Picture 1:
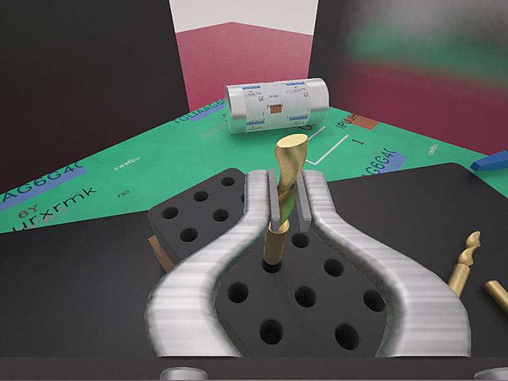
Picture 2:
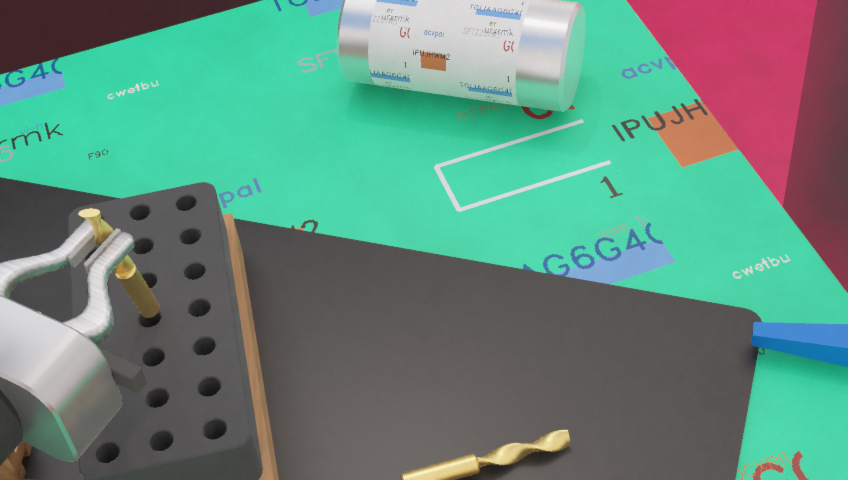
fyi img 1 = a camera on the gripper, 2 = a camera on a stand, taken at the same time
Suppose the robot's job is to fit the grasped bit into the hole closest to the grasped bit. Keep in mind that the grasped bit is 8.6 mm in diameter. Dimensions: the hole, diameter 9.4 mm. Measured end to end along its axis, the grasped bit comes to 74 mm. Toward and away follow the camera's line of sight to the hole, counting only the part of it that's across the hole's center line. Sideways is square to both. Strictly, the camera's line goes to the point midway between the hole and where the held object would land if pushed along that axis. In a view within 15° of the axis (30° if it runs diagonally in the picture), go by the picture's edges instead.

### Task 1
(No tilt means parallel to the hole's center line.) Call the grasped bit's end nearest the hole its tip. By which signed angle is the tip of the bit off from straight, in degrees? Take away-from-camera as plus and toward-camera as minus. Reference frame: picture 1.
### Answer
+9°
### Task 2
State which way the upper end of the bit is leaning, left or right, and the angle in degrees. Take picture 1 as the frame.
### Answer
Right, 2 degrees
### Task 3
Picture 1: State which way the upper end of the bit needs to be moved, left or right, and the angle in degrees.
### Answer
Left, 2 degrees
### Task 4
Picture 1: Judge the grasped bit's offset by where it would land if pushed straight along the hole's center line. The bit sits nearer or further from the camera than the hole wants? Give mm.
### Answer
Further, 1.8 mm.
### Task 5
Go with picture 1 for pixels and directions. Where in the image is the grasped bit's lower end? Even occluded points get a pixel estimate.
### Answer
(272,256)
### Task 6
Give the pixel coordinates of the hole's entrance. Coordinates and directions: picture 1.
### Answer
(271,263)
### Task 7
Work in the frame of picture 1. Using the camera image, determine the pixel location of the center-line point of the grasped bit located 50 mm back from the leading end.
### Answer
(282,196)
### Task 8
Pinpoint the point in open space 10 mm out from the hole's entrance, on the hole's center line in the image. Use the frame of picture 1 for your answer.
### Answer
(272,252)
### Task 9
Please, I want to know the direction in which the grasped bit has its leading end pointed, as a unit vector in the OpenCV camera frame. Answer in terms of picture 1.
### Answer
[-0.01, 0.61, 0.79]
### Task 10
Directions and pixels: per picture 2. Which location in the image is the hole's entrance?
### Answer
(149,317)
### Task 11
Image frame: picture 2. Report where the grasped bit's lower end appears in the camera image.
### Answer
(150,310)
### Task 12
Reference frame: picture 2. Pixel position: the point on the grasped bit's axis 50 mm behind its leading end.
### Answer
(110,246)
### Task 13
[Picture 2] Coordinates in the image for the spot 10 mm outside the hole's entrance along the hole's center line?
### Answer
(144,302)
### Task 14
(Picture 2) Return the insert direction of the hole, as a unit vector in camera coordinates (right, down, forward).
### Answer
[0.08, 0.67, 0.74]
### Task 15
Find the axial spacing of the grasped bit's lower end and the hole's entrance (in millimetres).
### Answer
3.3 mm
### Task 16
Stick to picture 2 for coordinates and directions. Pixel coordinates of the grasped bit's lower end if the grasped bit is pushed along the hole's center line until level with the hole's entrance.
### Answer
(152,314)
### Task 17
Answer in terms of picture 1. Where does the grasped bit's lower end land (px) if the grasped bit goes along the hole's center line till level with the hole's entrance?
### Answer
(271,260)
